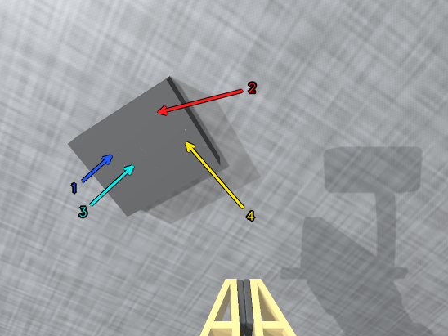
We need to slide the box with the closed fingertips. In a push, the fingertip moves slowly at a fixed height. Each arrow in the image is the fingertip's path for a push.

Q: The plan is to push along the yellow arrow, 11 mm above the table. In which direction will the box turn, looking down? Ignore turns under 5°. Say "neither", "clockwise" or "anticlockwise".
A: anticlockwise
